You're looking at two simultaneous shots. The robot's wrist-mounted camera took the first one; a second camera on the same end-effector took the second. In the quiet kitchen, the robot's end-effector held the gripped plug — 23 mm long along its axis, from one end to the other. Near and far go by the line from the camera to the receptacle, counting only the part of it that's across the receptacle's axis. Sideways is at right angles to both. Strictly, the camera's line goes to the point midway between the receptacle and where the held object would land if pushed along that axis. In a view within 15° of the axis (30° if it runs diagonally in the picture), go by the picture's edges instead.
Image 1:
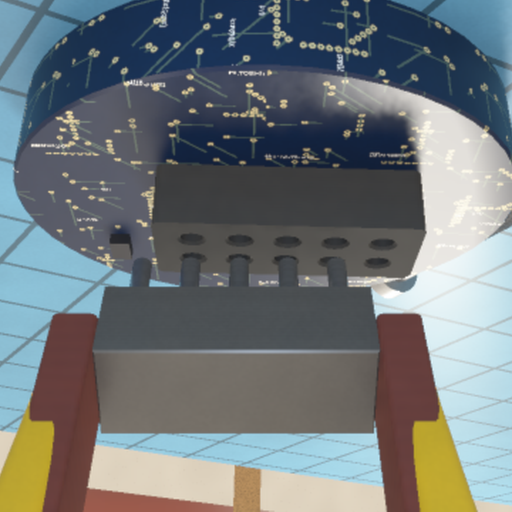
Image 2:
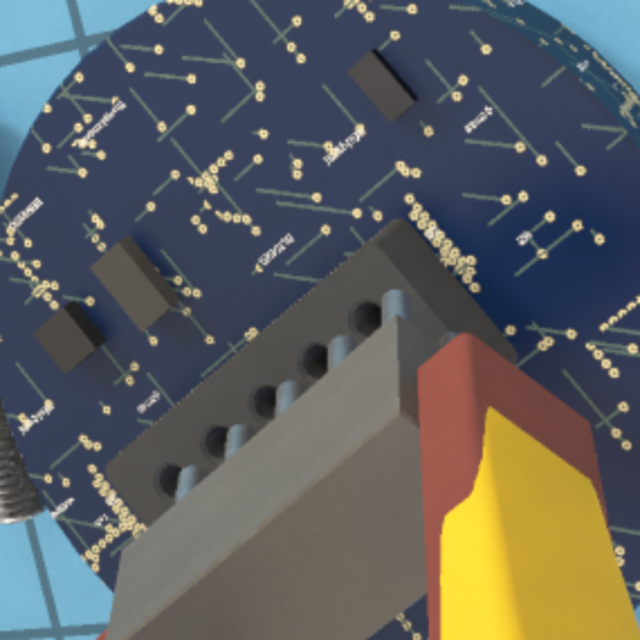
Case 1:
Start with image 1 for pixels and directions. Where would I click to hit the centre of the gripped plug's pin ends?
(239, 283)

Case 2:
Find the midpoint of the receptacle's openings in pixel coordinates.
(286, 251)

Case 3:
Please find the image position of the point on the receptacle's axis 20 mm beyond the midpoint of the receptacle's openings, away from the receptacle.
(286, 372)

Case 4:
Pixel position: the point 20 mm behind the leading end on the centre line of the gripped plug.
(237, 379)

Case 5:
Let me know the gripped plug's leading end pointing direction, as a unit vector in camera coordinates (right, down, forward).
[0.00, -0.45, 0.90]

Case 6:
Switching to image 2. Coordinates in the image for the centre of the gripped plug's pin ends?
(320, 412)

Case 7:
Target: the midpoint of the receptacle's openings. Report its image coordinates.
(291, 433)

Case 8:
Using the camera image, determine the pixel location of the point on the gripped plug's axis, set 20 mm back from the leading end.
(315, 561)

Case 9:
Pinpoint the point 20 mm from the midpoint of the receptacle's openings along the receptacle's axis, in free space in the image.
(217, 515)

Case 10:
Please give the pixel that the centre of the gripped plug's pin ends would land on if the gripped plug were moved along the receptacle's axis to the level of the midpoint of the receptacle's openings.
(338, 392)

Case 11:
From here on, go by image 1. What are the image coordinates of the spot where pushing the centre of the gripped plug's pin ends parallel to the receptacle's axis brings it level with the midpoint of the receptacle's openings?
(240, 251)

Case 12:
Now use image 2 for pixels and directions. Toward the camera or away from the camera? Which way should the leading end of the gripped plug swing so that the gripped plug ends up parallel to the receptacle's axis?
away

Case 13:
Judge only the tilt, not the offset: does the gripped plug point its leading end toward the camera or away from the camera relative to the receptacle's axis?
toward

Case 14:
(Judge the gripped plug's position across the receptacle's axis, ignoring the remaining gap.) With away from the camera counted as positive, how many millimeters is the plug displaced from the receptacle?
-7.7 mm

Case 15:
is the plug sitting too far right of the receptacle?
yes

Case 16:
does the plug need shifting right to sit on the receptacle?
no

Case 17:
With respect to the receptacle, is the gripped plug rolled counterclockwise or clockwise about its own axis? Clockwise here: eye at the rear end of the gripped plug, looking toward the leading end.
counterclockwise

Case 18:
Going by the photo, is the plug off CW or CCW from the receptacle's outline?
It's off 2° CCW.
